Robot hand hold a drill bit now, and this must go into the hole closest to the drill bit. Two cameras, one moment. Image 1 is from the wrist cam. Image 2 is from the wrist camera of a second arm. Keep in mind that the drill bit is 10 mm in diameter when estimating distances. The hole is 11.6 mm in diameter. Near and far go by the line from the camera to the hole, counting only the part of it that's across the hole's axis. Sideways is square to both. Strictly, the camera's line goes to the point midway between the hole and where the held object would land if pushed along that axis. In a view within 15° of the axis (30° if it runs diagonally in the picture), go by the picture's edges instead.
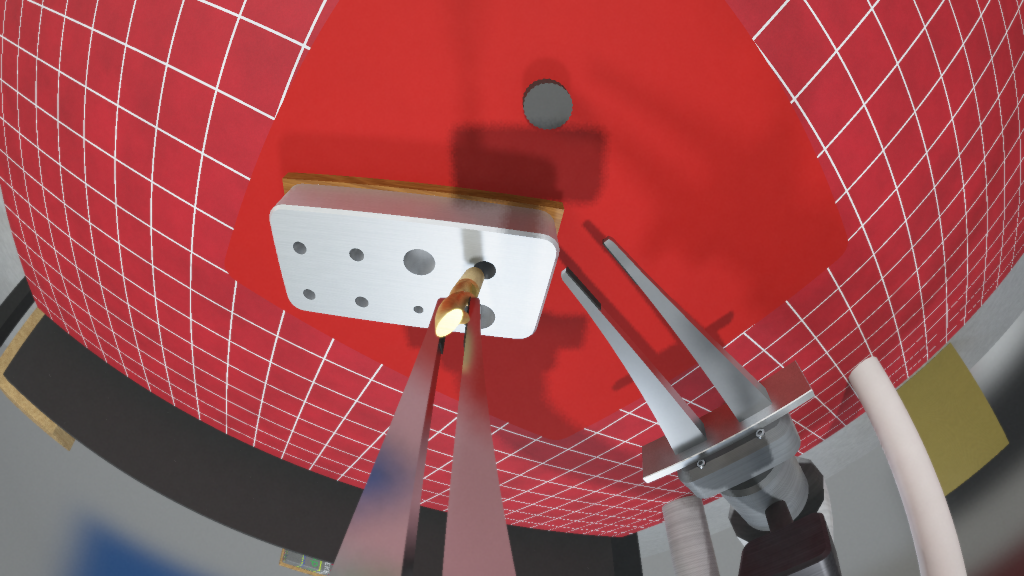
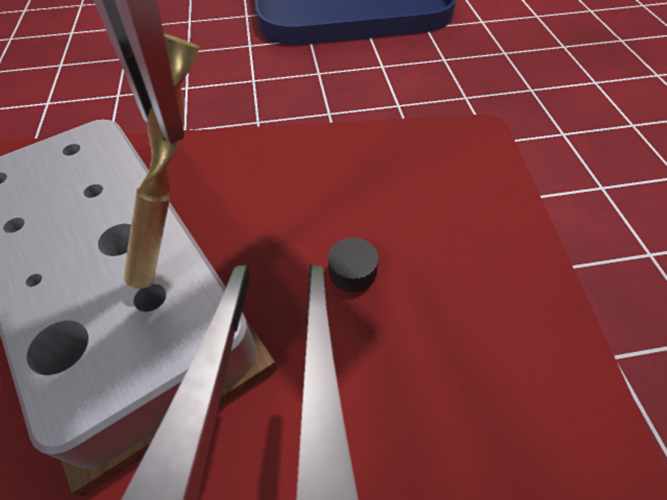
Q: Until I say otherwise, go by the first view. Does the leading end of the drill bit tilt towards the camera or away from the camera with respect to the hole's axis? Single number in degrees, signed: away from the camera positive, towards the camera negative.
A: 30
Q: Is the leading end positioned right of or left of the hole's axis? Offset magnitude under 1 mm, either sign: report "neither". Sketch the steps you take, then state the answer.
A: Leading end at (474, 277), hole at (484, 270)
Gap along the axis ≈ 5.5 mm
Pushed straight in, it lands at (474, 269)
Its miss has a component of 9.6 px left
Scale that way ≈ 2.04 px/mm
Offset = 9.6 / 2.04 = 4.7 mm
So: left
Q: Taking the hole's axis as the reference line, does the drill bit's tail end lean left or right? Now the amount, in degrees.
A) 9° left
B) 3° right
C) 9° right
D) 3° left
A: D
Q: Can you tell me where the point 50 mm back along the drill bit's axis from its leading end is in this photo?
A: (462, 298)
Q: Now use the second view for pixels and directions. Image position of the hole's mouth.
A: (150, 297)
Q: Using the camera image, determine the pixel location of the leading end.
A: (138, 280)
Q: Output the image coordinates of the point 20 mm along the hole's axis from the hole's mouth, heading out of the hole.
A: (128, 266)
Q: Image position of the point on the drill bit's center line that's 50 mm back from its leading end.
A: (160, 153)
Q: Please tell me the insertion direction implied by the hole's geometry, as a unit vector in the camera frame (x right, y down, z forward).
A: [0.01, 0.59, 0.81]
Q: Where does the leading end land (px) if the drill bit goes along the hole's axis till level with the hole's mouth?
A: (144, 288)
